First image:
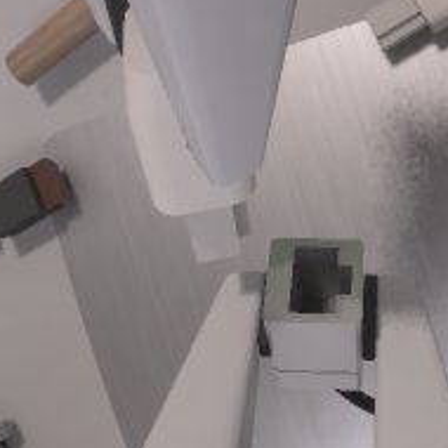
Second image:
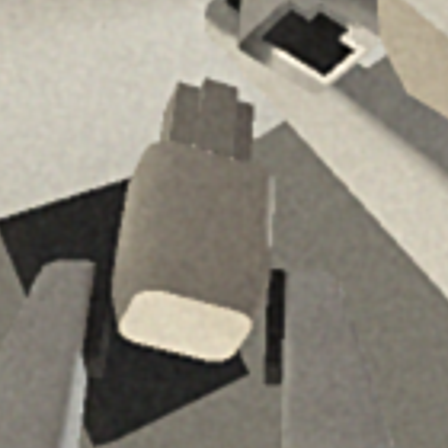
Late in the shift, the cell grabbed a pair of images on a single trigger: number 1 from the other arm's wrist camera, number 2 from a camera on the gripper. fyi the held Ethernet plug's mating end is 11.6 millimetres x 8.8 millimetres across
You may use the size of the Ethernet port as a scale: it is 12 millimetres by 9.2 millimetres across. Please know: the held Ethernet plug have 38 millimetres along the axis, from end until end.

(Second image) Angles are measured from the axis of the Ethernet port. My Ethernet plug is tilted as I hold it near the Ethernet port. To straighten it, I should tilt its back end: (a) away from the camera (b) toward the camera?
a
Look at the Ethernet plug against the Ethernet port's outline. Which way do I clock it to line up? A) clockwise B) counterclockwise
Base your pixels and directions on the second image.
A
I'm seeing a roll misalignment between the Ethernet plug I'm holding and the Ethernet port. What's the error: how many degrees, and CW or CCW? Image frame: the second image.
16.6° CCW
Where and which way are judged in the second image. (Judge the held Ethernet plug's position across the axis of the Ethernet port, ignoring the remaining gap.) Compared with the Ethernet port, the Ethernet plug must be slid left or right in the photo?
Right
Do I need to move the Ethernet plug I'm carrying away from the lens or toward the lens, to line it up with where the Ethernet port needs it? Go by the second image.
I need to move it toward the lens.
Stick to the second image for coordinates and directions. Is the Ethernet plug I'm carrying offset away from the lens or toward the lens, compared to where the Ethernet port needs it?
It's offset away from the lens.
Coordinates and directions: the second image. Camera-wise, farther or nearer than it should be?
Farther
